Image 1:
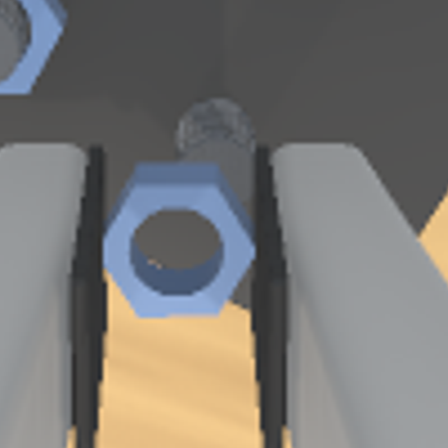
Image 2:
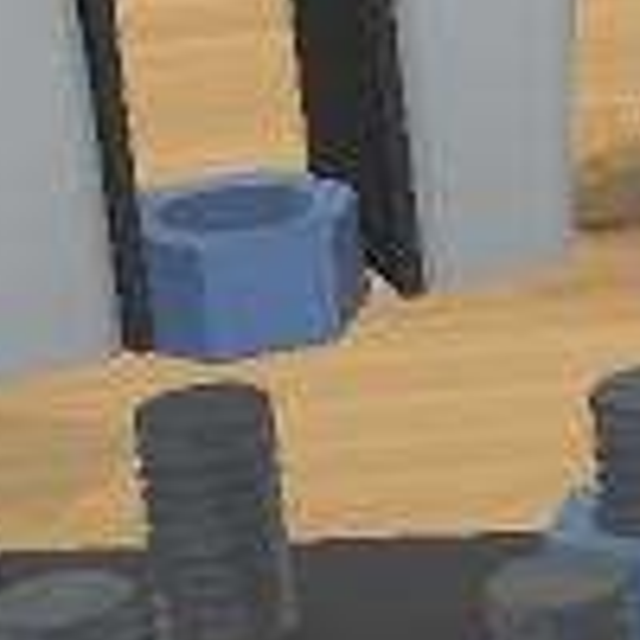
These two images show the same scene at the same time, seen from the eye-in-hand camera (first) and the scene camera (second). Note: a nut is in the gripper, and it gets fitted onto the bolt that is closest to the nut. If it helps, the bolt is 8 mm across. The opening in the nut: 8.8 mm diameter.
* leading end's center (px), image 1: (178, 227)
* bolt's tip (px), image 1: (218, 176)
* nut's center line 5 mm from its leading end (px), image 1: (176, 245)
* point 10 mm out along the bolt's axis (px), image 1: (220, 210)
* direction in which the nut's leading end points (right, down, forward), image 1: [0.02, -0.36, 0.93]
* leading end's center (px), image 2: (244, 324)
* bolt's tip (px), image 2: (202, 404)
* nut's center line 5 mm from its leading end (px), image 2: (237, 239)
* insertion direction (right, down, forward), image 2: [0.07, 0.98, 0.20]
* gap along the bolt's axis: 0.0027 m
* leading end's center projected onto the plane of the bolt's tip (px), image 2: (249, 369)
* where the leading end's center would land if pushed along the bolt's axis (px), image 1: (178, 217)
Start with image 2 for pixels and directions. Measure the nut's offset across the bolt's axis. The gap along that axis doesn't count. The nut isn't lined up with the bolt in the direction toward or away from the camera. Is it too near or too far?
Too far
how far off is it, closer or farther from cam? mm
farther, 4.9 mm
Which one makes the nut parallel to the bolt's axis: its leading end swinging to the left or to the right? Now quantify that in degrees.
1.3 degrees right
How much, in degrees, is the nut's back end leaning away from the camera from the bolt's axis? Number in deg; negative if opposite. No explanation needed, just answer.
0.4
